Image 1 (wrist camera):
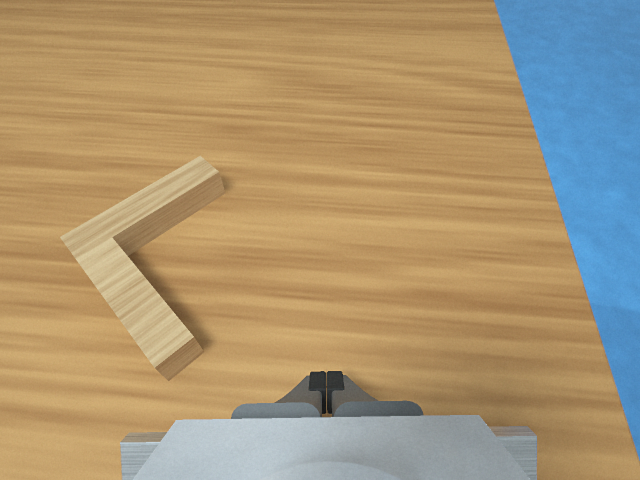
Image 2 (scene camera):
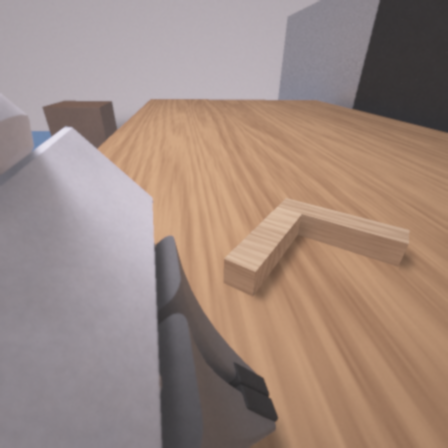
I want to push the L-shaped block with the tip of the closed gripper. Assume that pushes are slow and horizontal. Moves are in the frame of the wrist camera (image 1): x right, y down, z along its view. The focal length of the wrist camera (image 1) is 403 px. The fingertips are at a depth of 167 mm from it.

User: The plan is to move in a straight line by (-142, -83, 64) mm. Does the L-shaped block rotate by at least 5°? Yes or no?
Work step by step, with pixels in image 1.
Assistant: The push goes from (326, 382) to (77, 199).
In image 1, it goes mostly left.
The center of mass is at (145, 252). Projected to the push's height, it's at (141, 247).
The push's line passes through the center of mass.
Pushing left, through the center of mass, slides it with almost no turn.
Answer: No

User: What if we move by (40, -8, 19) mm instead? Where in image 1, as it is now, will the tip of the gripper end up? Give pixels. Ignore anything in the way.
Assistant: (411, 350)

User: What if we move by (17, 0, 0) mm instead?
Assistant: (368, 382)

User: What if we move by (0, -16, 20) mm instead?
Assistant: (325, 332)

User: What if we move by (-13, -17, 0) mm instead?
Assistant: (295, 340)
